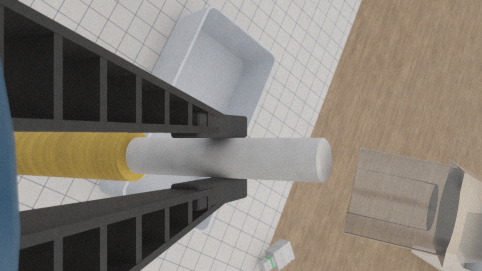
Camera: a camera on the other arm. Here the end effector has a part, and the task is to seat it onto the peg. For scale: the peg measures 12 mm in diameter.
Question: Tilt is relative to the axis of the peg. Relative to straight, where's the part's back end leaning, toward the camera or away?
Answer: It's leaning away from the camera.

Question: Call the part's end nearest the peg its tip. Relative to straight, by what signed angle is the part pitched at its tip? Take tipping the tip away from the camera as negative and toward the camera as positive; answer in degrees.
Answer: +13°

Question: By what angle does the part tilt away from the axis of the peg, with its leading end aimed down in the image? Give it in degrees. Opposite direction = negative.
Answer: -10

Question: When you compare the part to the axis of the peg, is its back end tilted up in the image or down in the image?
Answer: down

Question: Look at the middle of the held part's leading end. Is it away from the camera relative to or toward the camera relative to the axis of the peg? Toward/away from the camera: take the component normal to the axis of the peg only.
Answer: away

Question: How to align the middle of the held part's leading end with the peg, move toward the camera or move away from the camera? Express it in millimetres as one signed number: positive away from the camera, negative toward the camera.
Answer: -6.4

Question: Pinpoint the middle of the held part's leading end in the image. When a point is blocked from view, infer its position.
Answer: [351, 190]

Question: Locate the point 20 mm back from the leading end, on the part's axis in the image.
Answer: [429, 206]

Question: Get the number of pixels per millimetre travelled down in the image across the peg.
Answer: 3.8

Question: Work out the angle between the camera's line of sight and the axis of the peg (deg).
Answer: 73

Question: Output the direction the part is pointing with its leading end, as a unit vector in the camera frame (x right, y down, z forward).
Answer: [-0.95, -0.19, 0.25]

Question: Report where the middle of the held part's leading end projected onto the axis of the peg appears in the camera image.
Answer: [346, 160]

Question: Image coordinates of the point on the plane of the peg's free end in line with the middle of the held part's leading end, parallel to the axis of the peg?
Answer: [332, 189]
